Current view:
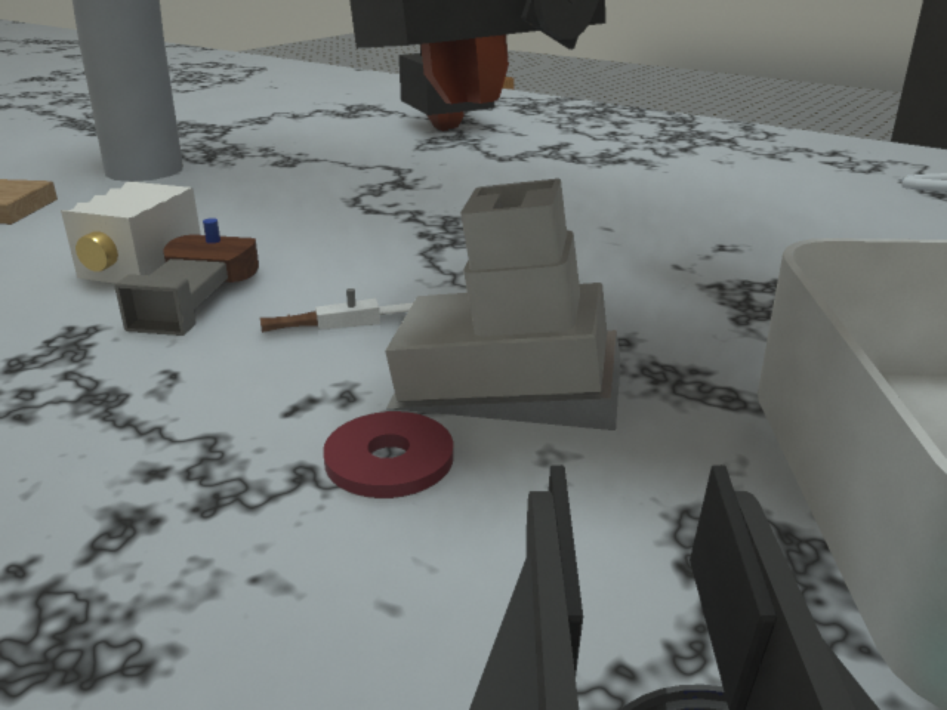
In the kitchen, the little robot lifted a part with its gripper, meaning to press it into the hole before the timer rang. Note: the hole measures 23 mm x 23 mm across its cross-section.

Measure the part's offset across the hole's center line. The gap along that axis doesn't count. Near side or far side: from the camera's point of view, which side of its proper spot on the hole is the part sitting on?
Near side
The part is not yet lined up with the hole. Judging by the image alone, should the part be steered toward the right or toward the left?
Toward the right
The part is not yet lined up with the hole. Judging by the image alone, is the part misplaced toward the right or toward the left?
Toward the left
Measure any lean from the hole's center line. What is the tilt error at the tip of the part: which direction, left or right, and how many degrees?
Left, 3.5°
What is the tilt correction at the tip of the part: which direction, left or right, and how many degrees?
Right, 3.5°
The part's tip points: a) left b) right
a
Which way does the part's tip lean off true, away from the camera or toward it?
Toward
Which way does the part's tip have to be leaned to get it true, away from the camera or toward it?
Away
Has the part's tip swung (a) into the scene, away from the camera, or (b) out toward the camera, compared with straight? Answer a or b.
b
